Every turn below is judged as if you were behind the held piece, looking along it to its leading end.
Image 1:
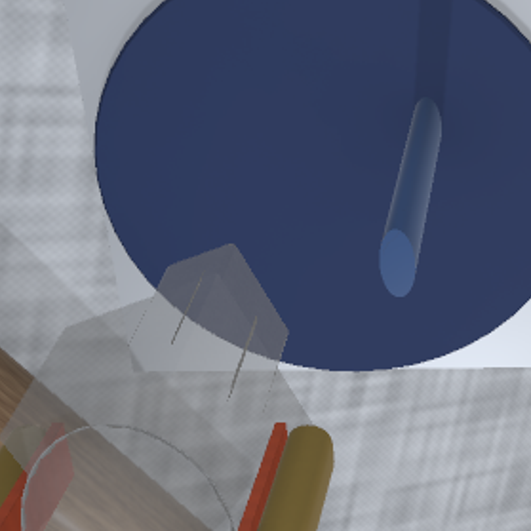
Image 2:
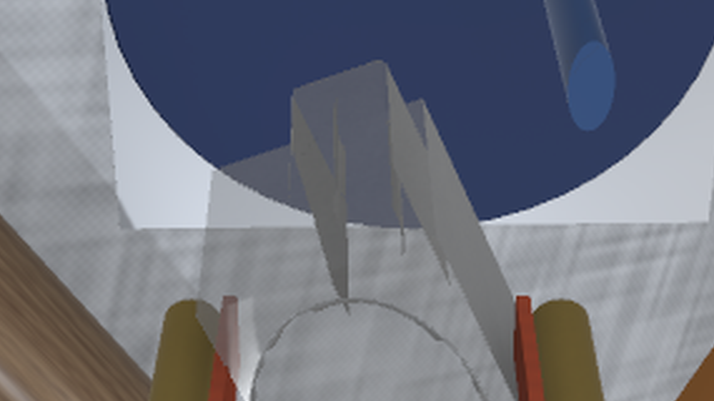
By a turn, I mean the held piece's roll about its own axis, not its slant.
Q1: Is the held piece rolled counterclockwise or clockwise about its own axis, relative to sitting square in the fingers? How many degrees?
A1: Counterclockwise, 21°
